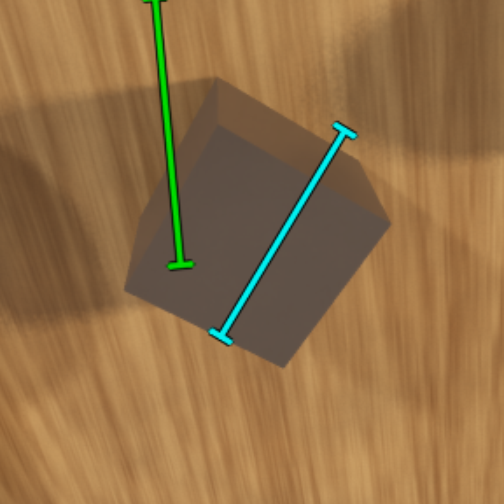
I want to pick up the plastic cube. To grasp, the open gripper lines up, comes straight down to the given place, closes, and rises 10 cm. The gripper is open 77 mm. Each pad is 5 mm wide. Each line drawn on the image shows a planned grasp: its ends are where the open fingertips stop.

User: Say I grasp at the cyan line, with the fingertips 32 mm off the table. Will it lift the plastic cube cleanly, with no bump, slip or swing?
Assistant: Yes.
